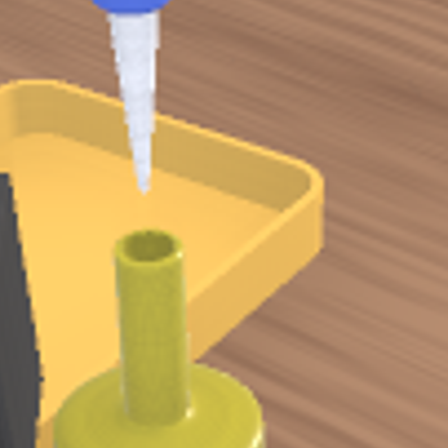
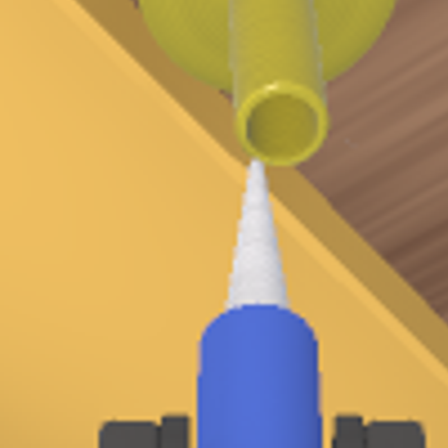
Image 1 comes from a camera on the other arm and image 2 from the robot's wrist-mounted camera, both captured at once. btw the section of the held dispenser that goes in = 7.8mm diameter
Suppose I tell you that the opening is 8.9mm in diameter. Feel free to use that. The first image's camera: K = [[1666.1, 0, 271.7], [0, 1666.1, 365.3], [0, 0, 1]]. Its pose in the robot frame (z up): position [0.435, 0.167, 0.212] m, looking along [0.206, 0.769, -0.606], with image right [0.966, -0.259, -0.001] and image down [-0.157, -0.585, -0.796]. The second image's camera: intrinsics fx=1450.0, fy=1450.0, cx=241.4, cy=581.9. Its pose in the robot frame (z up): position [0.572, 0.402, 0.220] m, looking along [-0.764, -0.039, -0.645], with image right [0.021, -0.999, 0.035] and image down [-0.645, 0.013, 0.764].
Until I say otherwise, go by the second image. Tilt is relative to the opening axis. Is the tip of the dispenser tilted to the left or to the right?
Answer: The tip is tilted to the right.
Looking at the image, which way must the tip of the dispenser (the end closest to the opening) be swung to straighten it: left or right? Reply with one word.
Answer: left
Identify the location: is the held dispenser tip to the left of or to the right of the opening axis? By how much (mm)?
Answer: 3.5 mm left
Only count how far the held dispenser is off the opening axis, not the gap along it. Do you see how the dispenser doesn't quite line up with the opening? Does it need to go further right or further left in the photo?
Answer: It needs to go further right.
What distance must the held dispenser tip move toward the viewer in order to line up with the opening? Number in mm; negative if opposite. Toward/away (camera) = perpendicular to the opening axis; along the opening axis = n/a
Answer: -0.8
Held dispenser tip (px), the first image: (144,189)
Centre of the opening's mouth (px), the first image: (148,246)
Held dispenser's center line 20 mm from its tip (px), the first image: (137,74)
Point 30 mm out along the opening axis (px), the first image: (139,78)
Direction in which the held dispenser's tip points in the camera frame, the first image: [0.01, 0.82, 0.58]
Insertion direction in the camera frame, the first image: [0.00, 0.80, 0.61]
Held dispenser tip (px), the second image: (256,165)
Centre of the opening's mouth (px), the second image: (282,127)
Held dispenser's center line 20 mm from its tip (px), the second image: (257,272)
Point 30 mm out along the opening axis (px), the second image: (296,283)
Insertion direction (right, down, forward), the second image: [-0.03, -0.76, 0.64]
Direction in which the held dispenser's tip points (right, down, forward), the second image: [0.00, -0.76, 0.65]
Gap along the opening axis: 8.5 mm
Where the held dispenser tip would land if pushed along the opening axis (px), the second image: (253,124)
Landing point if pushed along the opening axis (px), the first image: (146,234)
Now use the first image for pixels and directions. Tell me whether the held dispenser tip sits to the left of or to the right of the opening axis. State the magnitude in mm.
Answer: 0.2 mm left
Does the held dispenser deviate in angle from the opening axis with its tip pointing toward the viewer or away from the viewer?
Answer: Toward
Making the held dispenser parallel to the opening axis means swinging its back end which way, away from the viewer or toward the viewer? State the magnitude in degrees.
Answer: 2.0° toward
